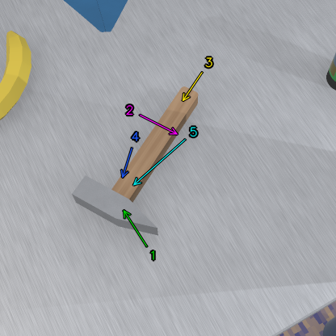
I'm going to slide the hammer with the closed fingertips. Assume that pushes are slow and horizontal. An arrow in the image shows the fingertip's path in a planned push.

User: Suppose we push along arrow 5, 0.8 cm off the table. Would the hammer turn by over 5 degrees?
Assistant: Yes
